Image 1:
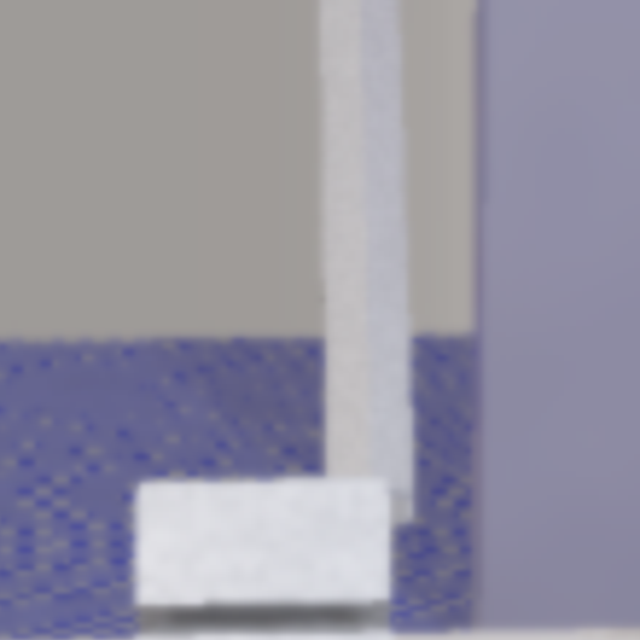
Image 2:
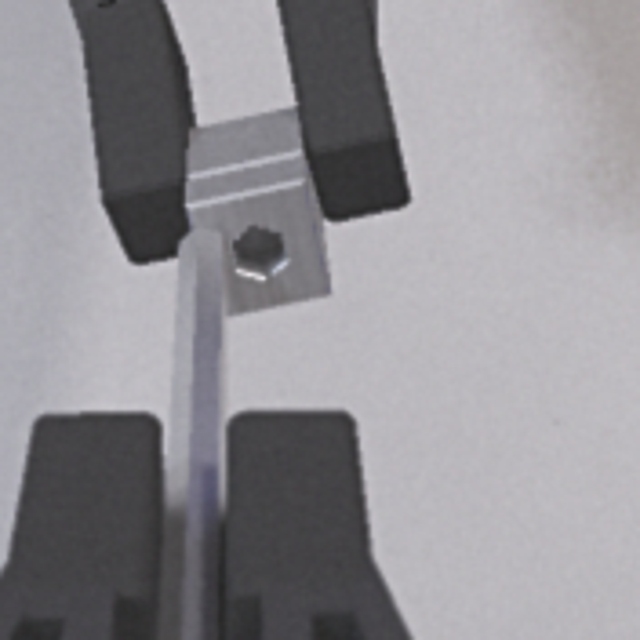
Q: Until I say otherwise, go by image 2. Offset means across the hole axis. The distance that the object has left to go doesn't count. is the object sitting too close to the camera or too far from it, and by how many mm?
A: too close to the camera, 0.6 mm
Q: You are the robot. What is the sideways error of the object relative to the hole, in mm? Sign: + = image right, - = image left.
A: -5.4 mm
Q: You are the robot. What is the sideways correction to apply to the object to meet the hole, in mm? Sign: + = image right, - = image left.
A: +5.4 mm
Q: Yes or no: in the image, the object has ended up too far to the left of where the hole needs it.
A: Yes
